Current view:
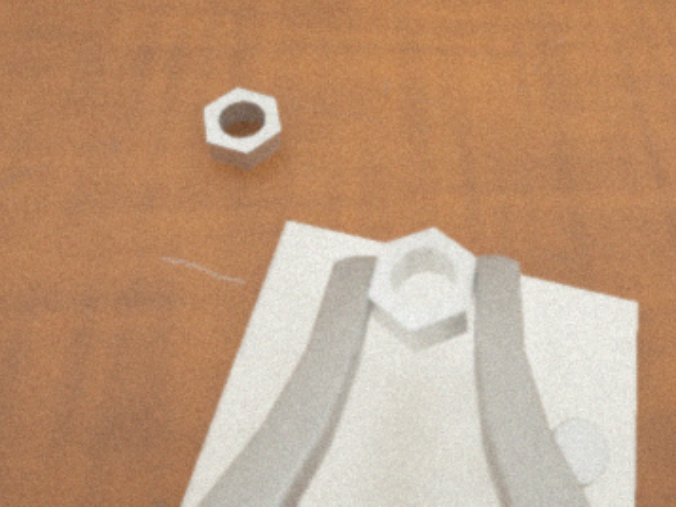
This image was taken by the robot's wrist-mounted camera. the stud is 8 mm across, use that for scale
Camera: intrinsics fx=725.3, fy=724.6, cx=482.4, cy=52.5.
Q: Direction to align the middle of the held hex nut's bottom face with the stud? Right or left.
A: Right
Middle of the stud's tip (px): (580, 450)
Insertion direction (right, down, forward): [-0.19, 0.63, 0.75]
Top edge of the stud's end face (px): (577, 417)
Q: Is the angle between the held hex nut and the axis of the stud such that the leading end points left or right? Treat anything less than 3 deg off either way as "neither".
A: Right
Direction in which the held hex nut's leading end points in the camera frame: [0.00, 0.72, 0.70]
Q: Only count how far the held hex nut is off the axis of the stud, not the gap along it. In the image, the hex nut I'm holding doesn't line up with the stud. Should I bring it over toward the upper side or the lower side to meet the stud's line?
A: lower
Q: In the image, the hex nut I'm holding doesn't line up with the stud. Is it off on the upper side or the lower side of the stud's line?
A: upper
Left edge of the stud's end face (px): (551, 448)
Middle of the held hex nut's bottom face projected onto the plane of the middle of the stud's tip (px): (424, 305)
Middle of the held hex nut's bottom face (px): (426, 301)
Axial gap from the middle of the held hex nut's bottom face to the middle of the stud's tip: 1.6 mm
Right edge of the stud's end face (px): (608, 451)
